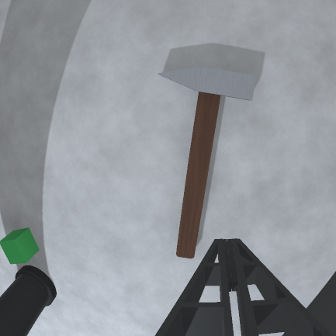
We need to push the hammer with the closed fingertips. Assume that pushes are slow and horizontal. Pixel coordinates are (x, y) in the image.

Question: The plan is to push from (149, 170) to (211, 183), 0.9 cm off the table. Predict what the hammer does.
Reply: It slides, and turns counterclockwise by about 20° (seen from above).
